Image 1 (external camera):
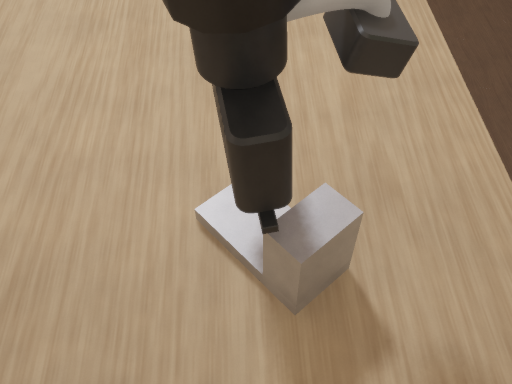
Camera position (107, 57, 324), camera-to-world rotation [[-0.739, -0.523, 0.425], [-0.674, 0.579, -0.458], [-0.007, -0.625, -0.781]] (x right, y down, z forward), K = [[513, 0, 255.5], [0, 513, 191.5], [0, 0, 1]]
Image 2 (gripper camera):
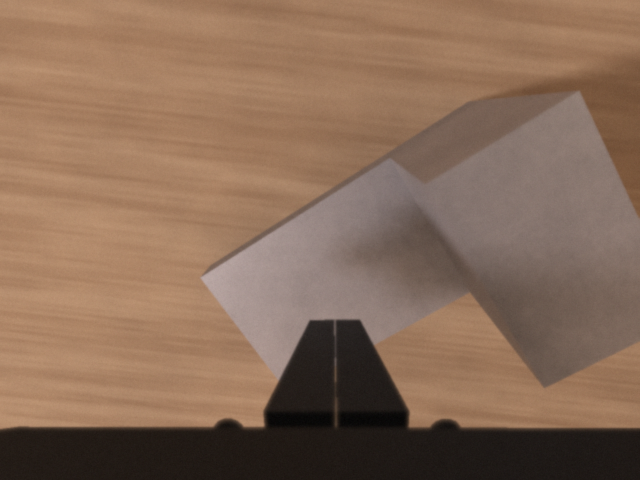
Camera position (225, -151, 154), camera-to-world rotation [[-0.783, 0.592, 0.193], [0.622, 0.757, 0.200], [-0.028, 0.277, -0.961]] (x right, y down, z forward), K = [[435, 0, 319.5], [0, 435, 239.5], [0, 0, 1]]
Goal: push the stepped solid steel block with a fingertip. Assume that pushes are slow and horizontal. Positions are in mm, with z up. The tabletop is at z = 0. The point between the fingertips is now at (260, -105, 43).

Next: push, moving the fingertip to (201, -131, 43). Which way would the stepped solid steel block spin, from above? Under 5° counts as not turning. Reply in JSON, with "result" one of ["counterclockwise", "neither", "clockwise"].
{"result": "clockwise"}
